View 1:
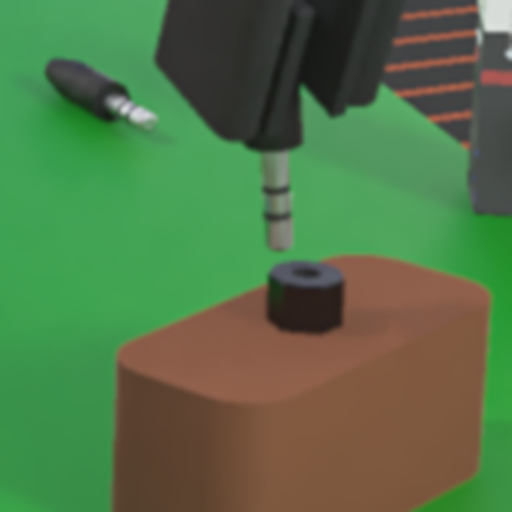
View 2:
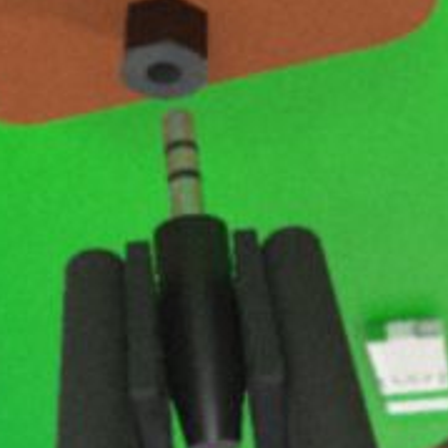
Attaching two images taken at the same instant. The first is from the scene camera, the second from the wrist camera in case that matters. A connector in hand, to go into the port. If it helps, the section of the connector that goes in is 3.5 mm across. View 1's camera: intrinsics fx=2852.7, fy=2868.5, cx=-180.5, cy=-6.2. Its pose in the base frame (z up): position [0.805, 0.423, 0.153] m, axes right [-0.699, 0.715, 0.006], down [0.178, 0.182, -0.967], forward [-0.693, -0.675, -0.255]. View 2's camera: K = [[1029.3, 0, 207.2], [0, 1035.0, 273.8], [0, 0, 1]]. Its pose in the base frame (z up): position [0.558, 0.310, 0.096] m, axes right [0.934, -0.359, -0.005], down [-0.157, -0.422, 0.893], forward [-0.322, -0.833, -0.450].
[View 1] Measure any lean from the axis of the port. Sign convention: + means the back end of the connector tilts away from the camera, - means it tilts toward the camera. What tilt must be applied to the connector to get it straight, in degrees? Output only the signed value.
+3
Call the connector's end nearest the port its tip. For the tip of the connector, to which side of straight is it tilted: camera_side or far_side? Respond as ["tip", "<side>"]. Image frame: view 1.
["tip", "far_side"]
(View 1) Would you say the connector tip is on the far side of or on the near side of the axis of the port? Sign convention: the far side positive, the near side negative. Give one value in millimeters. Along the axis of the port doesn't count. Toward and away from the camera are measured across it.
2.7
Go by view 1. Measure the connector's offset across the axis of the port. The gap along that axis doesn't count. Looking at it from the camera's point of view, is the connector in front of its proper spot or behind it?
behind
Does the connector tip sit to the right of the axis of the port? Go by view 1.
no
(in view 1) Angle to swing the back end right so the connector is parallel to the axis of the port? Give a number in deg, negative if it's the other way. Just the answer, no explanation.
6
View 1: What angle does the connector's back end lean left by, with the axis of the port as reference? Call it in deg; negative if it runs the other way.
6
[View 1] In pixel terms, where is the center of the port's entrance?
(306,273)
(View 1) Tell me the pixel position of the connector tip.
(279,247)
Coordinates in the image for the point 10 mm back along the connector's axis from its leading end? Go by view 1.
(275,172)
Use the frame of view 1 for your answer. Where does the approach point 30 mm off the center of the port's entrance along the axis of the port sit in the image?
(318,39)
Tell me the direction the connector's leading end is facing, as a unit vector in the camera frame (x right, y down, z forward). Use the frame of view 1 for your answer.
[0.10, 0.95, 0.29]
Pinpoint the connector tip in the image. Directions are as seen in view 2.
(177,115)
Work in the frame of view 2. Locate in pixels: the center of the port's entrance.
(163,73)
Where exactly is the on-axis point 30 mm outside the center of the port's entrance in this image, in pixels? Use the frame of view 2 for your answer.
(155,345)
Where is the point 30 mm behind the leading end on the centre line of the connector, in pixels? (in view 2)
(207,385)
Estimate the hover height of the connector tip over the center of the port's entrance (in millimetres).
2.1 mm
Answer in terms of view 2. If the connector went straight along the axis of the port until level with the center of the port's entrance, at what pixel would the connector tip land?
(177,98)
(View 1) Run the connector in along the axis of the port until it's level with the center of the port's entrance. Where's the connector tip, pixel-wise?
(278,263)
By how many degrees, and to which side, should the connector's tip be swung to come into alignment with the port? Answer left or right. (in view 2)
6 degrees, right
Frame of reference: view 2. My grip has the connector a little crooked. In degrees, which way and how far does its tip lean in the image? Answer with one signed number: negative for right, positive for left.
6°
